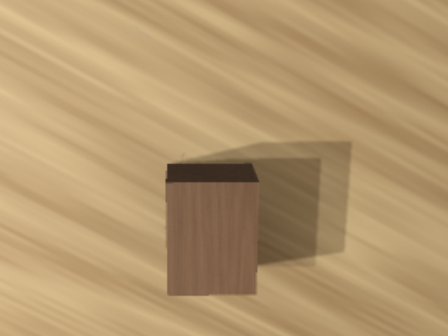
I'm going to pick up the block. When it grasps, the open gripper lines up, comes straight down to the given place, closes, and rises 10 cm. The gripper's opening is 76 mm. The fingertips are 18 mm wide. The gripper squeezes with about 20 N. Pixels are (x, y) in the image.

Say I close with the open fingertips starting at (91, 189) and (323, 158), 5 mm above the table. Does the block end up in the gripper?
Yes
